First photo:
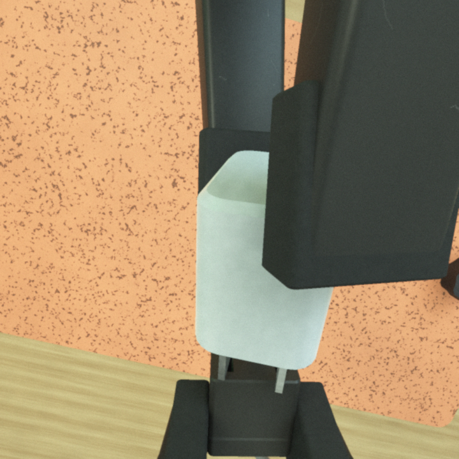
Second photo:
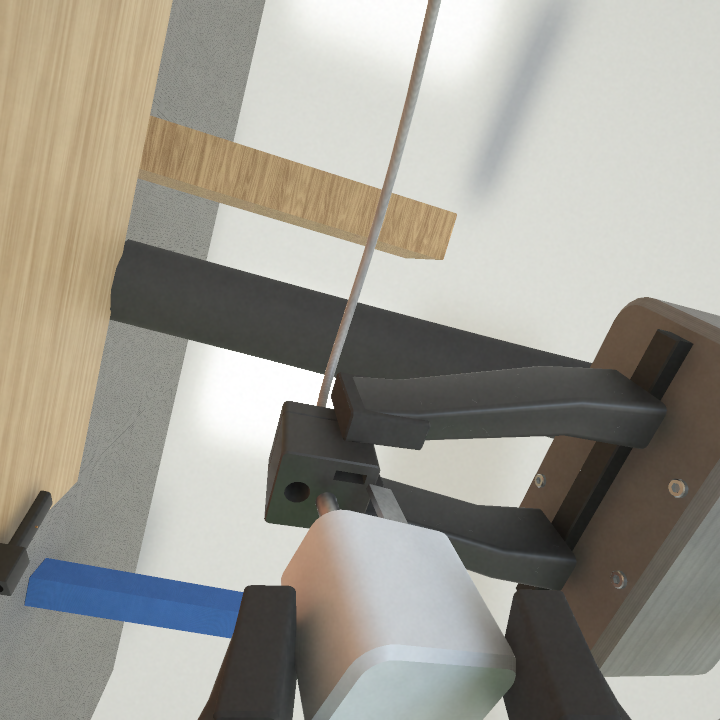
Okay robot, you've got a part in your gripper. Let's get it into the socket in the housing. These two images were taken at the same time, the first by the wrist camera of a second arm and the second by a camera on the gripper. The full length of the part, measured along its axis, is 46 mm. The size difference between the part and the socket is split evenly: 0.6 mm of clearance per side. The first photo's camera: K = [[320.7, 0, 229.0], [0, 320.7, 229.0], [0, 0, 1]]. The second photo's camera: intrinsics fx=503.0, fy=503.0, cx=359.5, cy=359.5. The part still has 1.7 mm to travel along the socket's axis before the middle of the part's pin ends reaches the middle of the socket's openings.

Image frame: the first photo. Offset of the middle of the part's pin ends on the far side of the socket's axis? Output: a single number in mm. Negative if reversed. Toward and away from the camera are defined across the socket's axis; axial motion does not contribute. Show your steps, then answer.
The first photo: tip at [254, 357], socket at [251, 347]
The second photo: tip at [346, 504], socket at [321, 495]
Let g be the gap along the axis, d the offset away from the first photo's camera, and s the offset to the right in the first photo
s ≈ 1.0 mm
In the first photo it looks -2.2 mm out along the axis: 0.79 g + 0.61 d = -2.2
In the second photo it looks 5.6 mm across the axis (right is positive): -0.89 d + 0.45 s = 5.6
Solving: g = 1.7 mm, d = -5.8 mm
=> -5.8
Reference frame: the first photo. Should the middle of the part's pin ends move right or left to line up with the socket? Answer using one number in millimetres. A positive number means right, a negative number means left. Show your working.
Tip at [254, 357], socket at [251, 347]
Gap along the axis ≈ 1.7 mm
Pushed straight in, it lands at [253, 363]
Its miss has a component of 3.8 px right
Scale that way ≈ 4.0 px/mm
Offset = 3.8 / 4.0 = 1.0 mm
=> -1.0
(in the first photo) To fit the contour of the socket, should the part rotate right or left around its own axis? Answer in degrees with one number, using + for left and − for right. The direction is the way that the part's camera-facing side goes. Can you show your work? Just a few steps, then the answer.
Across its tip, its midline runs from [225, 351] to [283, 363]
Matched to the socket, that would run from [225, 356] to [283, 358]
So it's rolled about 13° left
=> -13
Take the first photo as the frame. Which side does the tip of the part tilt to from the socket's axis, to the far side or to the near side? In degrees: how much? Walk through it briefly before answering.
If it were straight, the part would be seen about 51° from end-on
It's seen about 42° from end-on
Its tail end leans 51 - 42 = 9° to the near side, so its tip points to the far side
=> 9 deg to the far side
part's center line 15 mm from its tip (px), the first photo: [260, 309]
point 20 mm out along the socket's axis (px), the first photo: [257, 277]
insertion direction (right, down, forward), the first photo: [-0.05, 0.95, 0.31]
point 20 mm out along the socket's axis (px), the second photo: [327, 562]
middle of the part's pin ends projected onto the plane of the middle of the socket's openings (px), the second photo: [346, 499]
